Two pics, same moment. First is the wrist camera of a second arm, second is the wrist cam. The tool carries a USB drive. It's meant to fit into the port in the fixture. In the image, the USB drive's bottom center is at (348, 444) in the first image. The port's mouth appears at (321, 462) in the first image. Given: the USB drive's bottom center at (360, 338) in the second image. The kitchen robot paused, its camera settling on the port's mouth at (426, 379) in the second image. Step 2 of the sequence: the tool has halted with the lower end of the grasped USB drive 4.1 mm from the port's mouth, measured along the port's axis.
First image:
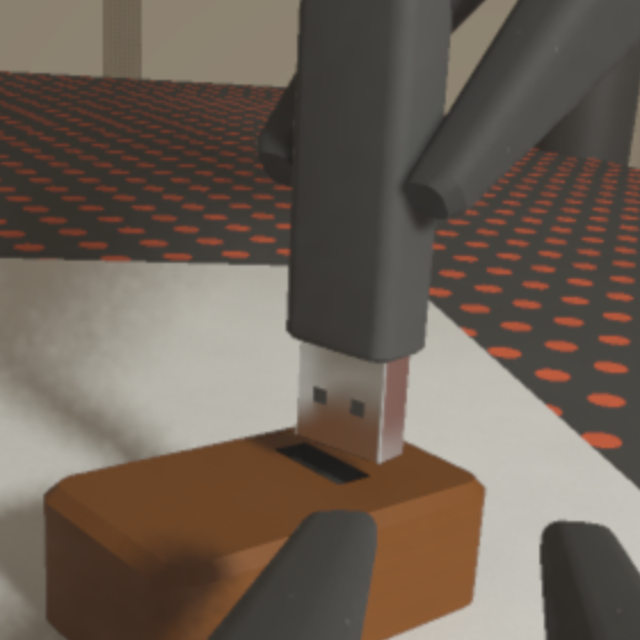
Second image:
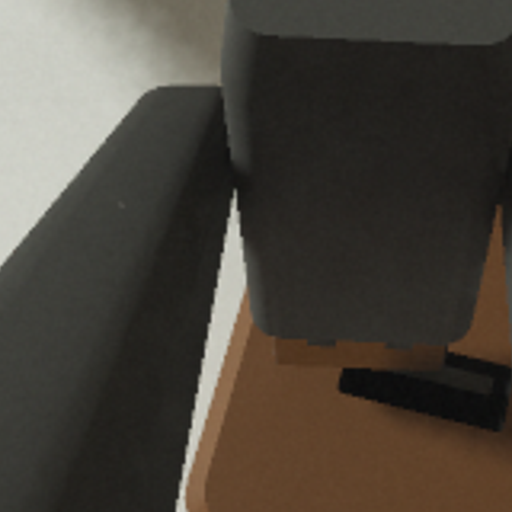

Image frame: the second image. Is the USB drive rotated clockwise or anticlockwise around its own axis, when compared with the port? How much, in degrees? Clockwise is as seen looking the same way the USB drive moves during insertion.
anticlockwise, 11.5°
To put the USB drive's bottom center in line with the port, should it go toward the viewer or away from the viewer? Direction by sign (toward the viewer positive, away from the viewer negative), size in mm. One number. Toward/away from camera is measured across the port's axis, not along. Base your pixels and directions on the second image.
+1.2
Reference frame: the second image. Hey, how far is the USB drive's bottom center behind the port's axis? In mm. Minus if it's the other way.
+1.2
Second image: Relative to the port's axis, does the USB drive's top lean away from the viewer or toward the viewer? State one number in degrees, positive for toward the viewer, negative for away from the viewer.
-0.9
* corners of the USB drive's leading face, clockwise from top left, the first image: (294, 435), (320, 425), (403, 454), (378, 465)
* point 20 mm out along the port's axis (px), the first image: (332, 296)
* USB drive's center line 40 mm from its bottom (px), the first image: (371, 77)
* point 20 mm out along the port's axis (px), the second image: (442, 289)
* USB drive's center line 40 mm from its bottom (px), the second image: (372, 83)
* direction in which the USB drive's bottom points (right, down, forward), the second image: [-0.04, 0.53, 0.84]
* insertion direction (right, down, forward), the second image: [-0.04, 0.52, 0.85]
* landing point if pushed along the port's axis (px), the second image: (359, 355)
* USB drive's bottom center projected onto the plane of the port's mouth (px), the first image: (346, 478)
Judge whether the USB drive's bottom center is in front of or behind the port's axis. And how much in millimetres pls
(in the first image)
in front, 4.3 mm
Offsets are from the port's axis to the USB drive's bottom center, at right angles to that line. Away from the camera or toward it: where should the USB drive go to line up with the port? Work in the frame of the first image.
Away from it
